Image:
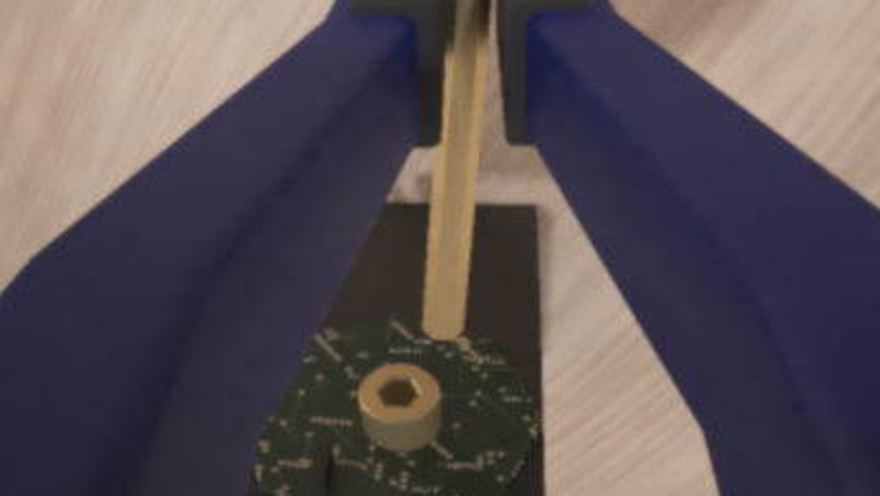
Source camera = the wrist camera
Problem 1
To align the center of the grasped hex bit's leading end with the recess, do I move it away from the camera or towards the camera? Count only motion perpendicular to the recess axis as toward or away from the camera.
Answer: towards
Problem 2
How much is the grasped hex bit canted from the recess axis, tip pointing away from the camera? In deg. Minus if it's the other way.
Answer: -12
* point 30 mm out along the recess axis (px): [383, 260]
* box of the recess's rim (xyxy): [379, 378, 418, 405]
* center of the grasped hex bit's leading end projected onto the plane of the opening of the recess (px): [445, 378]
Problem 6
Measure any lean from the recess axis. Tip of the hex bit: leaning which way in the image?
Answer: Left
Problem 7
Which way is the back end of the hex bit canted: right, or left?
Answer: It's canted right.
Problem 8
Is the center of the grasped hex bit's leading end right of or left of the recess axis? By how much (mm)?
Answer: 8 mm right
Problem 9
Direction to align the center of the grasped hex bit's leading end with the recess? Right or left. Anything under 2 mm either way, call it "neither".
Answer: left
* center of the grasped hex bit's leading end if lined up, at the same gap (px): [392, 345]
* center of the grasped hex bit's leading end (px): [442, 331]
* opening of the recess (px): [398, 391]
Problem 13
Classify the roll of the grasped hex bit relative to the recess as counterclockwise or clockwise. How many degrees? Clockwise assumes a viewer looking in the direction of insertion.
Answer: 3° counterclockwise
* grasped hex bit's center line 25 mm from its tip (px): [453, 190]
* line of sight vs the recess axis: 39°
